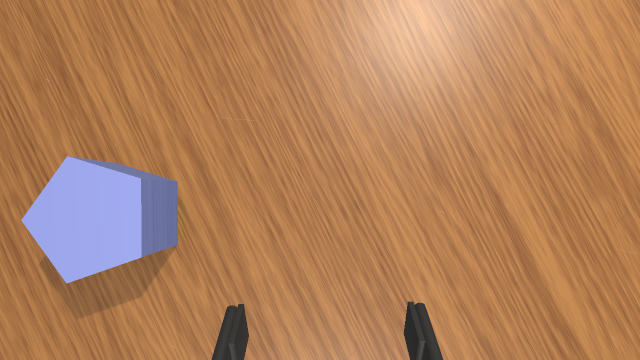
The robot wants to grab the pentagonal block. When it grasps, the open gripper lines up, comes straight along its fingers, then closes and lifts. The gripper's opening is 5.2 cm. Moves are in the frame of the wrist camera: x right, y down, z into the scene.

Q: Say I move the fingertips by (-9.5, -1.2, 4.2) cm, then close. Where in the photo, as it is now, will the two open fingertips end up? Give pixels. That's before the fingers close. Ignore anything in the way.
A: (53, 255) and (169, 253)

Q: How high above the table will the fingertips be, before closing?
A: 2.4 cm

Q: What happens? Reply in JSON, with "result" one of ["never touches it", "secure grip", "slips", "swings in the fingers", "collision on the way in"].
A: {"result": "secure grip"}
